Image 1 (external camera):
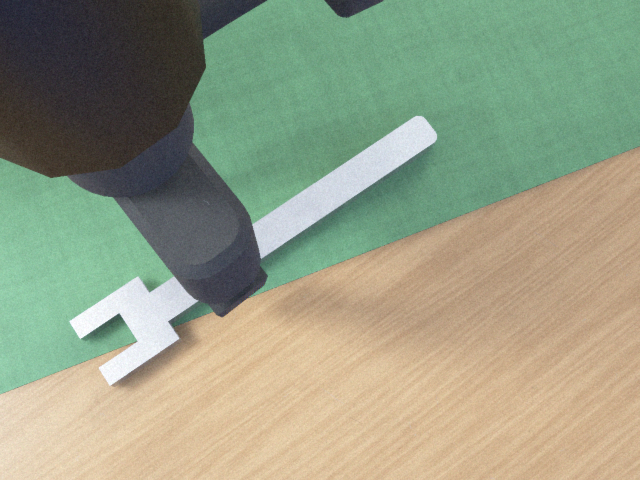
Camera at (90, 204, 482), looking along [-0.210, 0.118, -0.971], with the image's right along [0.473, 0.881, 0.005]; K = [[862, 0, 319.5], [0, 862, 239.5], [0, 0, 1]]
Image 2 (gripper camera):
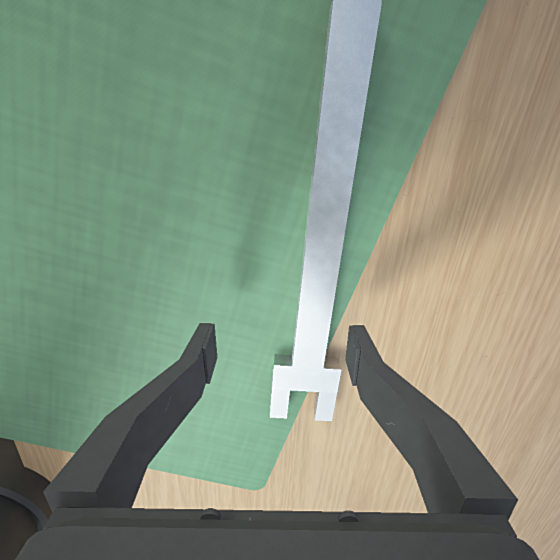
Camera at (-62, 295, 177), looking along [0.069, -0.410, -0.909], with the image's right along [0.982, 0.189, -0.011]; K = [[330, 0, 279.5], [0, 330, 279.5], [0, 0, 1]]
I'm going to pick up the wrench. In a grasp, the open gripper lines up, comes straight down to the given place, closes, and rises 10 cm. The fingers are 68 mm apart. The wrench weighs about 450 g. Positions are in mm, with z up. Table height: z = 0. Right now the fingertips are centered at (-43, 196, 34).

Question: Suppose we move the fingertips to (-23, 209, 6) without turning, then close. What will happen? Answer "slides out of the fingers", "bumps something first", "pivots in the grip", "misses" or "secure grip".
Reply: secure grip

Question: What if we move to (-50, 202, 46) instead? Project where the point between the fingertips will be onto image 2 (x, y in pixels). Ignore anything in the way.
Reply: (270, 345)
